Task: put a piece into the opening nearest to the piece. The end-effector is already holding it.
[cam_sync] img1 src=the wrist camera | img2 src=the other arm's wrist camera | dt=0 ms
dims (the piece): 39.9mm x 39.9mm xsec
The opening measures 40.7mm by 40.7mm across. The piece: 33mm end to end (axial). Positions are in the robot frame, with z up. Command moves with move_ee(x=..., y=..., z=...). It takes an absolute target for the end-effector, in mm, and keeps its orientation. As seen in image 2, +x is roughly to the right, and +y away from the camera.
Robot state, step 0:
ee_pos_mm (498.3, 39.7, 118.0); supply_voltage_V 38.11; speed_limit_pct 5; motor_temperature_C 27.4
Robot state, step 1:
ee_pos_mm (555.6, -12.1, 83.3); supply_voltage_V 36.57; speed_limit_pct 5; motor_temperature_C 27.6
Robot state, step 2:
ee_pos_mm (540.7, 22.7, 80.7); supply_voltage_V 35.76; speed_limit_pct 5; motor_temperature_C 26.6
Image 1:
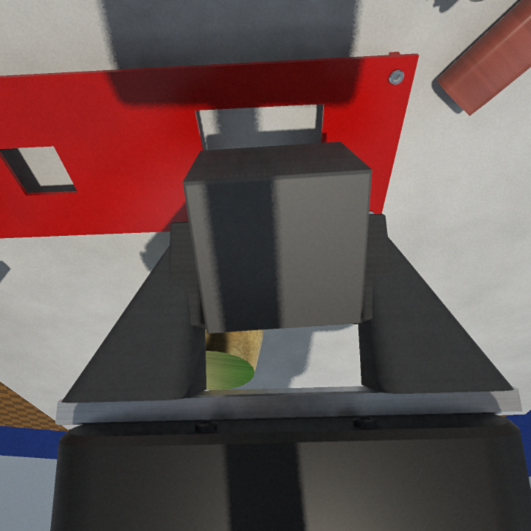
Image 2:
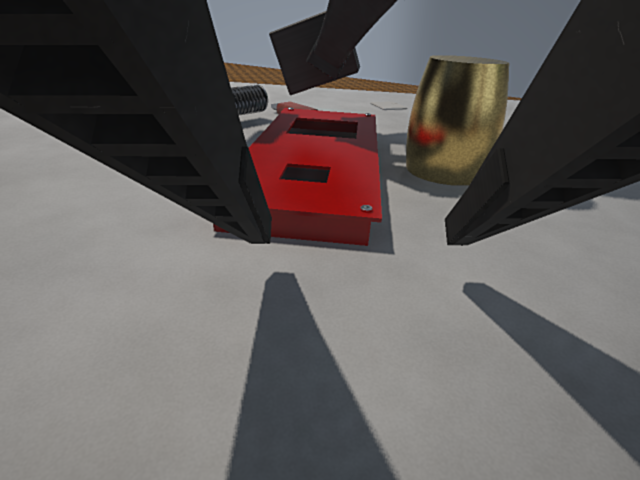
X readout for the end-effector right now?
540.7
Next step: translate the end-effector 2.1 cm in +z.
move_ee(x=540.7, y=22.7, z=101.7)
